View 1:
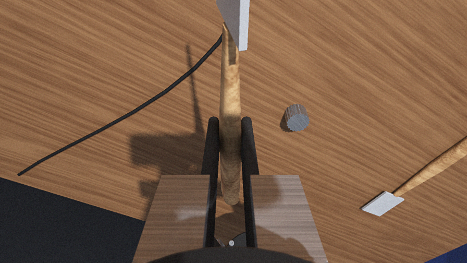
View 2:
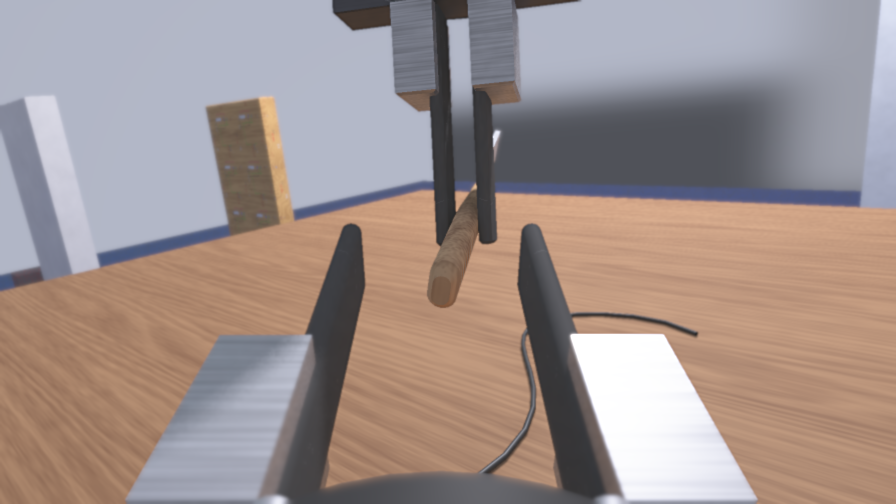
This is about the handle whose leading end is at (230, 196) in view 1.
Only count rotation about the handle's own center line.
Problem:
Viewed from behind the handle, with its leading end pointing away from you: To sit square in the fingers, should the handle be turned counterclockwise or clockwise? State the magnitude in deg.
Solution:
15 deg clockwise
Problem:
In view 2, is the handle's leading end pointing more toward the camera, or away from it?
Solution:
toward
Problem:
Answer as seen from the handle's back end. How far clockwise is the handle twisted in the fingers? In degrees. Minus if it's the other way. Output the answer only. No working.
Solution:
-15
